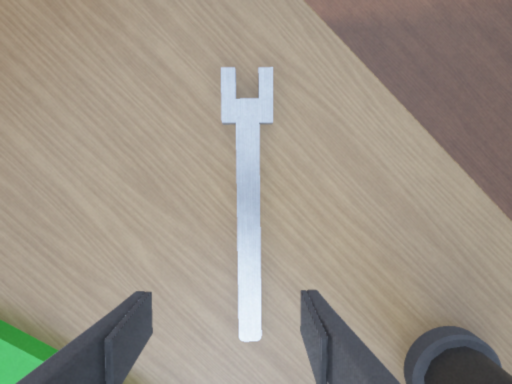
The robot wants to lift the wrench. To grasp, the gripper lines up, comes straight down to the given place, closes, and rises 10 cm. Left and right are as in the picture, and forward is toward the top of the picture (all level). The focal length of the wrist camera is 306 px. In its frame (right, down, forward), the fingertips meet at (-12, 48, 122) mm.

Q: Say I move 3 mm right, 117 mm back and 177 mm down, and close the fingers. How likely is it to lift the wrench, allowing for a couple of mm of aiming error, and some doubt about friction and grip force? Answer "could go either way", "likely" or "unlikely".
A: unlikely

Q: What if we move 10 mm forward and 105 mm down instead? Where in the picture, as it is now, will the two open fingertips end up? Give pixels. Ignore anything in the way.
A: (197, 233) and (277, 232)

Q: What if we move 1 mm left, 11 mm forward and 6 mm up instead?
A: (145, 290) and (300, 289)

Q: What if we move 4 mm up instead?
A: (149, 316) and (301, 314)

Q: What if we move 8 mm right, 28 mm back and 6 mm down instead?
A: (177, 369) and (315, 367)

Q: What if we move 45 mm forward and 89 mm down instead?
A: (193, 187) and (279, 187)

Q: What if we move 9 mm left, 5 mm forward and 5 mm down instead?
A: (134, 294) and (277, 293)

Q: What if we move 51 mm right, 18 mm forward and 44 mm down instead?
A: (272, 241) and (380, 240)
